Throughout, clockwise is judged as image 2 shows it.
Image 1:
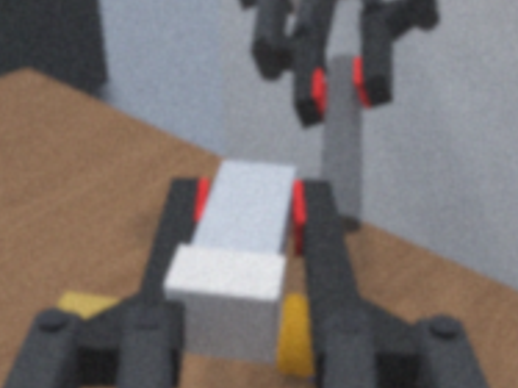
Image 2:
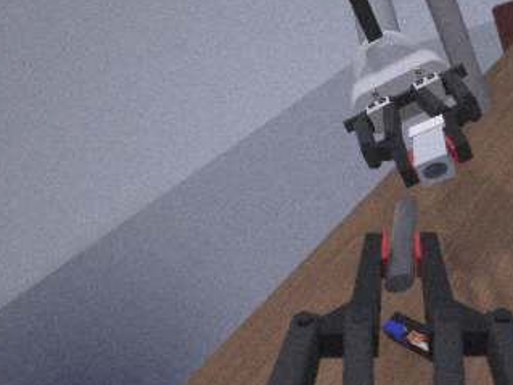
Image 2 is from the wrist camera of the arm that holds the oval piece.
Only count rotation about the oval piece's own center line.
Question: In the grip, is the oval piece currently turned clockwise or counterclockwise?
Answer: counterclockwise
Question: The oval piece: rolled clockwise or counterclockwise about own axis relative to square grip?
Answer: counterclockwise
